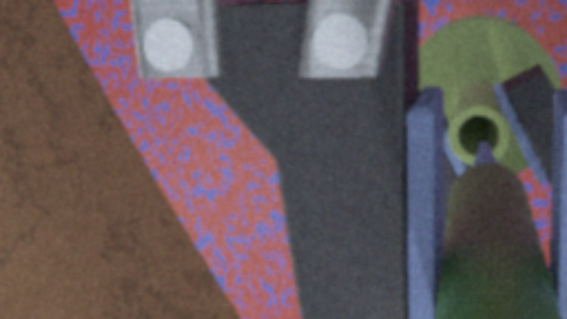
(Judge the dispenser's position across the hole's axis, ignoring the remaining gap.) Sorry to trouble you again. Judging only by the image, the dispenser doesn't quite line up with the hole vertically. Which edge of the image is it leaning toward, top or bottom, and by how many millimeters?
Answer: Top, 1.0 mm
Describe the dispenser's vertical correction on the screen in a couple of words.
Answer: Move it down
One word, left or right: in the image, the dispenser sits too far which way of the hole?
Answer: right
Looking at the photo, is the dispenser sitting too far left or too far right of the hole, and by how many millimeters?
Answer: Too far right, 1.2 mm
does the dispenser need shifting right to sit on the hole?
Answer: no
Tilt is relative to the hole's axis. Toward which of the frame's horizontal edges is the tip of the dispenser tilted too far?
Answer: Toward the bottom edge
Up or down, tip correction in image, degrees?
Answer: Up 2°
